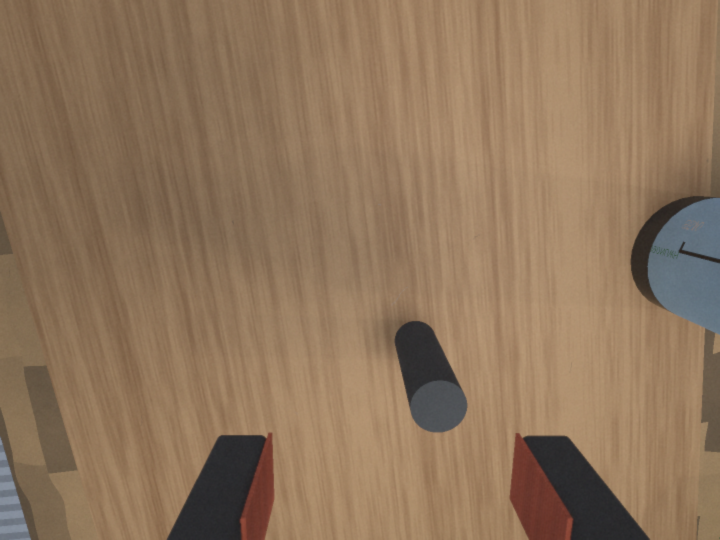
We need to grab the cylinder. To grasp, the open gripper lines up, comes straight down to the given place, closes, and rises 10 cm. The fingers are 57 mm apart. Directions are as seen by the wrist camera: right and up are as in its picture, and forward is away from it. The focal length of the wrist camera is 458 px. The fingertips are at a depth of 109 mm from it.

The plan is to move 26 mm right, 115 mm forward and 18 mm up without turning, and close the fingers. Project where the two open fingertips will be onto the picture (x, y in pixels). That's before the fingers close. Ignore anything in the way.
[370, 327] and [486, 328]

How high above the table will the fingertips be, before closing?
29 mm

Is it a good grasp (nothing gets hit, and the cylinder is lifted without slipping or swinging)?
No.

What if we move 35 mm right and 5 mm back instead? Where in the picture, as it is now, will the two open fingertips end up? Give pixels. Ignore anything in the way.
[424, 475] and [674, 476]

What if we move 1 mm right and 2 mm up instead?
[278, 456] and [517, 456]
